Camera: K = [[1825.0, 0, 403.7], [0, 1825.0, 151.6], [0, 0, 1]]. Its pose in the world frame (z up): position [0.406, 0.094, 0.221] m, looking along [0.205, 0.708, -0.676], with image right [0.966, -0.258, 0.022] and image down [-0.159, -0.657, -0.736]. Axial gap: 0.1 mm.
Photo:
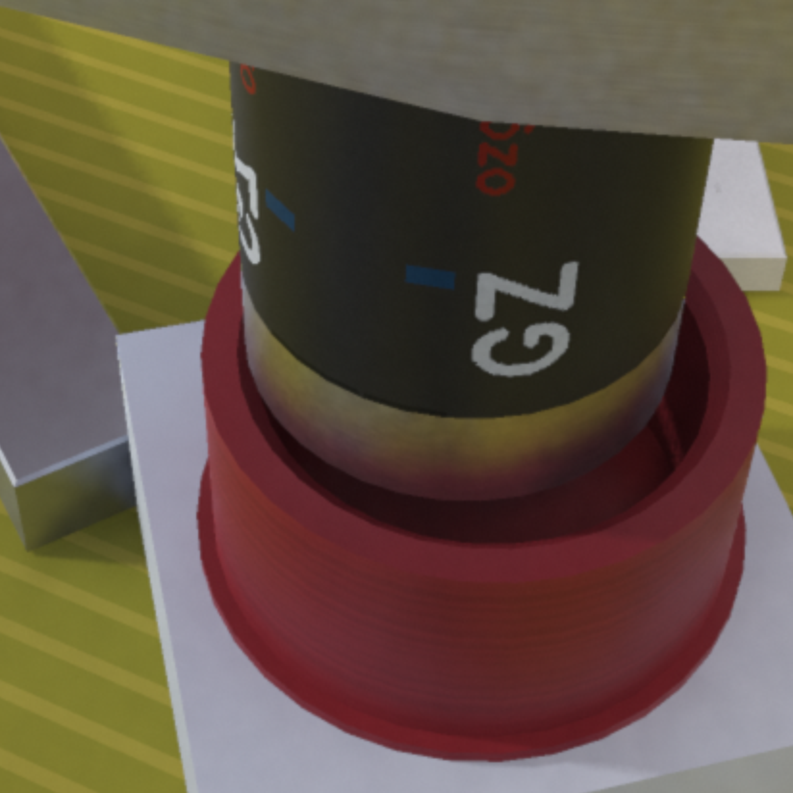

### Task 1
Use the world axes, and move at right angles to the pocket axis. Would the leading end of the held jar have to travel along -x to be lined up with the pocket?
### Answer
No
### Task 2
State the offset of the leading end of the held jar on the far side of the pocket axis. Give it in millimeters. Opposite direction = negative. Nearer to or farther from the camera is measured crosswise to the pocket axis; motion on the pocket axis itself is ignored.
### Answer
+0.3
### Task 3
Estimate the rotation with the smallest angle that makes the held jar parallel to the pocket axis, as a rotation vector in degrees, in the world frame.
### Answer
[0, 0, 0]
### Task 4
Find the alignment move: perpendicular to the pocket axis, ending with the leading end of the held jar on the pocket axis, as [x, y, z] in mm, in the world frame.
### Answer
[2.5, -1.2, 0.0]
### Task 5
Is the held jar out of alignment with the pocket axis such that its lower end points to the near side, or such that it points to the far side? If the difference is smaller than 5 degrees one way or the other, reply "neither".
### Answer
neither
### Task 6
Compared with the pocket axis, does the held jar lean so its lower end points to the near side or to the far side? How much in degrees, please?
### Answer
0.0 degrees
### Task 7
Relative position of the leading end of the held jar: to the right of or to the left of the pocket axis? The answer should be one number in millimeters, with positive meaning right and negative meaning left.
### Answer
-2.8
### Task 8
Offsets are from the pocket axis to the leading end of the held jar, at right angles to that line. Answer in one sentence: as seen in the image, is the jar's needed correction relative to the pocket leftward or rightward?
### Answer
Its needed correction is rightward.
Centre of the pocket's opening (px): [483, 343]
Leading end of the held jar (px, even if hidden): [458, 338]
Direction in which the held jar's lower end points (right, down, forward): [-0.02, 0.74, 0.68]
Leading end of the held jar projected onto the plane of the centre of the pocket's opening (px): [458, 339]
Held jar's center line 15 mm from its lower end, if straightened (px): [464, 243]
